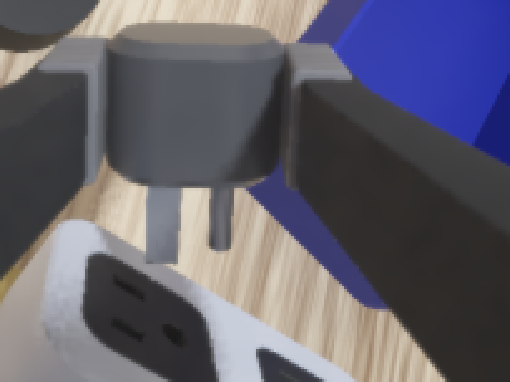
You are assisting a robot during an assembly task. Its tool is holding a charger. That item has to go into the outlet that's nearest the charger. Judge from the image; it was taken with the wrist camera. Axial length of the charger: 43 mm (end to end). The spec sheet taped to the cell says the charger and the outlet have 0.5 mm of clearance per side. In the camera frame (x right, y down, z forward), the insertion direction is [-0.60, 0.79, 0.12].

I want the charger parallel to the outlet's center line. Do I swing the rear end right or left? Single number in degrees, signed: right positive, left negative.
33
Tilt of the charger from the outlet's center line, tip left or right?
right
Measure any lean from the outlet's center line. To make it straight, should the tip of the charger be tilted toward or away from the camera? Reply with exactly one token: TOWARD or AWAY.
TOWARD
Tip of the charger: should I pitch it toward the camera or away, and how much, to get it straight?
Toward, 12°
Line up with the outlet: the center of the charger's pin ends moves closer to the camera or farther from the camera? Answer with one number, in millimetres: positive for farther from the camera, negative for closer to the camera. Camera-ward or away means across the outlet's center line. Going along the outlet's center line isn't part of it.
-2.5
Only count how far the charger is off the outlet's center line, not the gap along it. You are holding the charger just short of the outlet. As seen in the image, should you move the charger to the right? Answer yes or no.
Yes
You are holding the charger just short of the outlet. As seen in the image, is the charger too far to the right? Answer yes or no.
No
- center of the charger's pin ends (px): (189, 246)
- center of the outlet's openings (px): (151, 320)
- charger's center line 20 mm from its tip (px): (192, 150)
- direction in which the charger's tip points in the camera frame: [-0.04, 0.98, 0.18]
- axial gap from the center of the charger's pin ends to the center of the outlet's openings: 15.5 mm
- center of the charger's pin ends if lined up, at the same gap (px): (197, 261)
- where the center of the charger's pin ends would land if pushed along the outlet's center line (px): (143, 305)
